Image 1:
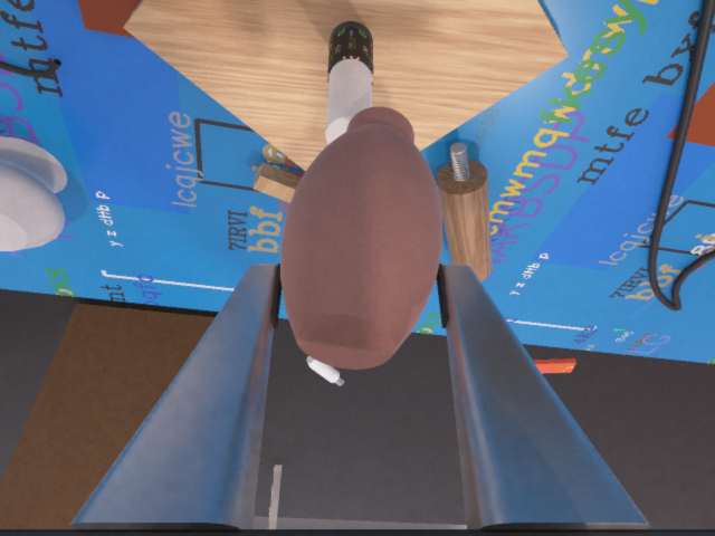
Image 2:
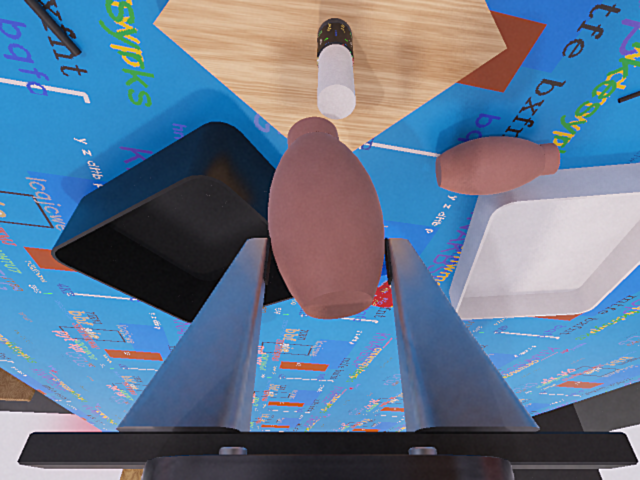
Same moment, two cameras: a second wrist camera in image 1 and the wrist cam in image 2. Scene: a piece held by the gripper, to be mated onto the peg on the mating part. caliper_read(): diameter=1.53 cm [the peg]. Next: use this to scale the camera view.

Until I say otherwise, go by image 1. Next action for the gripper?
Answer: Swing the piece's back end 7° right and 4° to the far side, pivoting on its leading end. Shift the piece 9.5 mm left and 8.3 mm to the far side. Then push it straight on.
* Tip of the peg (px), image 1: (349, 136)
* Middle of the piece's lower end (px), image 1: (380, 136)
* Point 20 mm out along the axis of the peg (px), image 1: (348, 179)
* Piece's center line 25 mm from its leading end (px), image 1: (370, 191)
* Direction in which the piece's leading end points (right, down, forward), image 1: [0.13, -0.74, 0.66]
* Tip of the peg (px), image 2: (336, 102)
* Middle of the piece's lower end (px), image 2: (312, 137)
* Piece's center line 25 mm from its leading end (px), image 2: (319, 184)
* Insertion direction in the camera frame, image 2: [0.00, -0.79, 0.62]
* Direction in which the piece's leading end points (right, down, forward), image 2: [-0.13, -0.82, 0.56]
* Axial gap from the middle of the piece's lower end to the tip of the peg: 11.0 mm
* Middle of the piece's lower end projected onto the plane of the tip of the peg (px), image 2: (313, 121)
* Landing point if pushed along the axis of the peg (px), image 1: (379, 114)

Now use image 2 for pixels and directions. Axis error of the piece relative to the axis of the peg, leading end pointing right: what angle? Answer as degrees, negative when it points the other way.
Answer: -7
